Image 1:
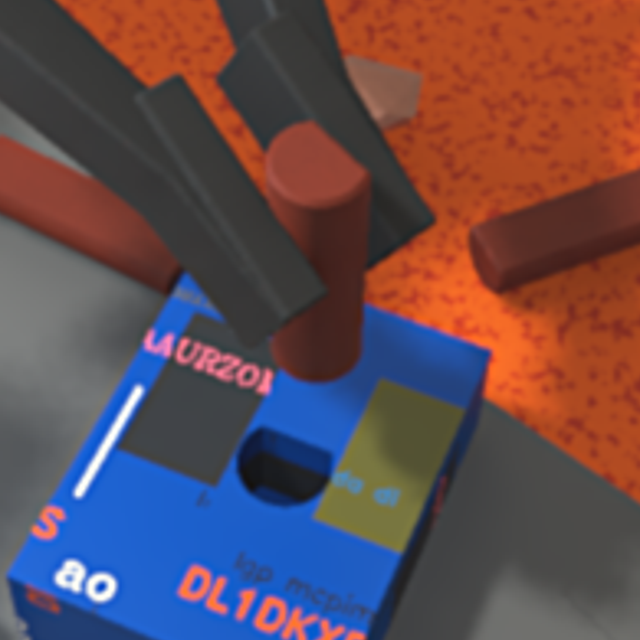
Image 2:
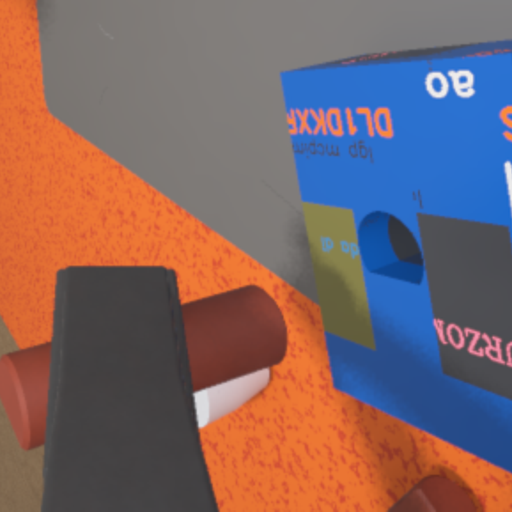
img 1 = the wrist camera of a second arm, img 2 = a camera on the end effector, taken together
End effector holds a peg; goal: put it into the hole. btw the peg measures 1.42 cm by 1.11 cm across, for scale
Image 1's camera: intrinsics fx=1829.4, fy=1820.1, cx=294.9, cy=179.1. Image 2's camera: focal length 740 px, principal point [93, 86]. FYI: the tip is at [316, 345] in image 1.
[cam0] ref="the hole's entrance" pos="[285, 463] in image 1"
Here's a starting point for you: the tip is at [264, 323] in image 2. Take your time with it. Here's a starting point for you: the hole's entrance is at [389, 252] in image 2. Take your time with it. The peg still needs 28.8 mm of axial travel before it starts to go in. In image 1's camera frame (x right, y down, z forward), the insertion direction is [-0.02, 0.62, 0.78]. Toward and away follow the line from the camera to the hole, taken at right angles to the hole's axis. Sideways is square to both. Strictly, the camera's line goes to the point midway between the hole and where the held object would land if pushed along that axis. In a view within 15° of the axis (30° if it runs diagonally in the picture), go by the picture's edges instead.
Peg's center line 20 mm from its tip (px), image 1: [317, 275]
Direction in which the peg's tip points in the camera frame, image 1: [0.00, 0.58, 0.81]
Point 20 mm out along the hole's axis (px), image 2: [307, 282]
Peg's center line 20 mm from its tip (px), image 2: [167, 353]
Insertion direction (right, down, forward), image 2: [0.90, -0.18, 0.40]
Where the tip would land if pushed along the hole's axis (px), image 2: [384, 277]
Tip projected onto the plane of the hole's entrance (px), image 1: [311, 442]
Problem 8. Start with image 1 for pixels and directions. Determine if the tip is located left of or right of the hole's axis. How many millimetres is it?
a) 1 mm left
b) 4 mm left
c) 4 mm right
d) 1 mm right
c
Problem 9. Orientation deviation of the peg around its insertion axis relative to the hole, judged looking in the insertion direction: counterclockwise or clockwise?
clockwise
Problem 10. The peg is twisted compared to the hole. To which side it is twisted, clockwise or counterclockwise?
Clockwise
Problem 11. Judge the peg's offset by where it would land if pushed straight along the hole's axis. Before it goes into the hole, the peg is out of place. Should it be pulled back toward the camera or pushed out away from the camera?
Pulled back
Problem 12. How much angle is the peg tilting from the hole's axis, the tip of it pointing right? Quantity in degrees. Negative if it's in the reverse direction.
1
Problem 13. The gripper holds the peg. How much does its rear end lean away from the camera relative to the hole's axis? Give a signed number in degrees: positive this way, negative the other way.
-3
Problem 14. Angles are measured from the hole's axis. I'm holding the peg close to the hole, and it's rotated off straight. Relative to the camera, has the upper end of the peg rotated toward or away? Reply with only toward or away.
toward
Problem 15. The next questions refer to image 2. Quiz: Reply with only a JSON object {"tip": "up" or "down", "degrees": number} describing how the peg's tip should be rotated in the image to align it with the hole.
{"tip": "up", "degrees": 3}
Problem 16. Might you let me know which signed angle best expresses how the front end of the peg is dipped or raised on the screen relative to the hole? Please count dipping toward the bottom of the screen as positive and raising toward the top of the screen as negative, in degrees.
+3°
